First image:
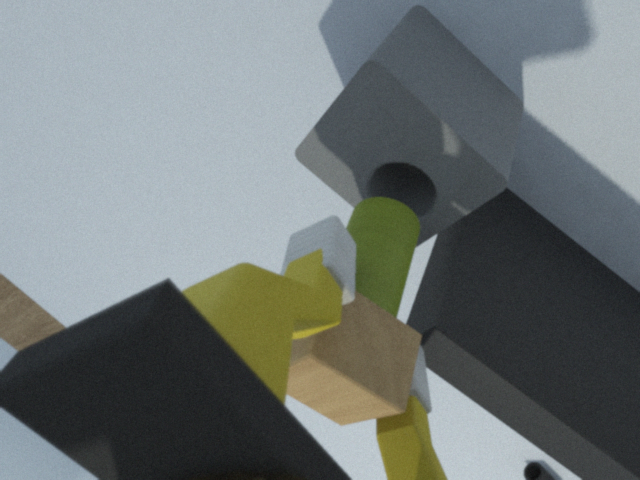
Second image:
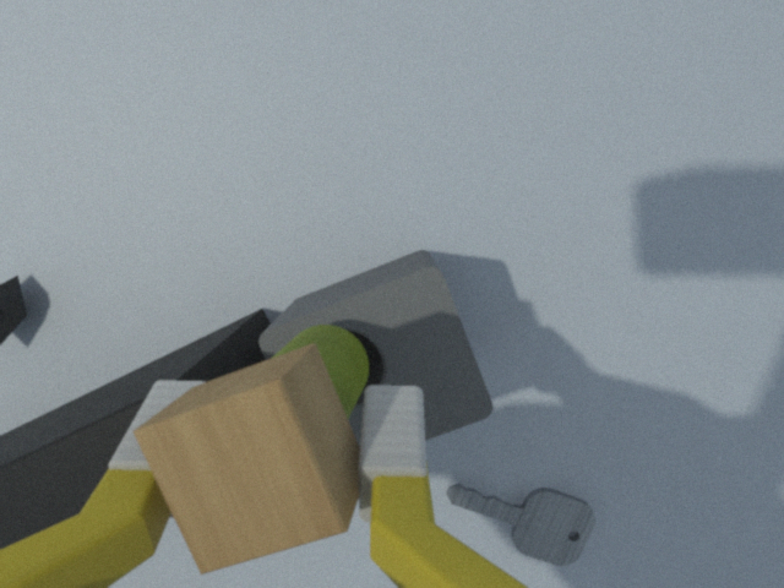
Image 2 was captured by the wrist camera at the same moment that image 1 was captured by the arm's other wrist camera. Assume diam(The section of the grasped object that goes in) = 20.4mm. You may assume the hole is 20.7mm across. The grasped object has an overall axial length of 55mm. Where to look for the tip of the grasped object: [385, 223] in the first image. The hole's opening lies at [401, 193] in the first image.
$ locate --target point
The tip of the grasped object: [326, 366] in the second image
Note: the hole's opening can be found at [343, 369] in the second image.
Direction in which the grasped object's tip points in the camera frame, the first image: [0.32, -0.72, 0.61]

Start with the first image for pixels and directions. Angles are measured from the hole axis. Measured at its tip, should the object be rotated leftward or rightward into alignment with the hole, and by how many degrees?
Rightward, 5°

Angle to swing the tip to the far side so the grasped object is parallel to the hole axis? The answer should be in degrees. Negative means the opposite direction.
4

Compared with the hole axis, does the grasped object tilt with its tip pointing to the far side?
No
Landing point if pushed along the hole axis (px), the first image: [394, 204]

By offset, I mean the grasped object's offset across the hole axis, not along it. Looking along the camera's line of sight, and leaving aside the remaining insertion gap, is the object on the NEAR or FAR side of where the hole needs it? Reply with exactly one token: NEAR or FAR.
FAR

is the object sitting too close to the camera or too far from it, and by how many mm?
too far from the camera, 5.0 mm
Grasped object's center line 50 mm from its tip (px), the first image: [333, 376]
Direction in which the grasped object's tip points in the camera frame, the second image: [0.12, -0.18, 0.98]
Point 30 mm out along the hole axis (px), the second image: [329, 414]
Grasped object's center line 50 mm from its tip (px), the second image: [249, 467]
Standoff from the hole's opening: 9.4 mm
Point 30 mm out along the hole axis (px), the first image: [368, 260]
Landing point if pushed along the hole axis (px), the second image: [331, 354]
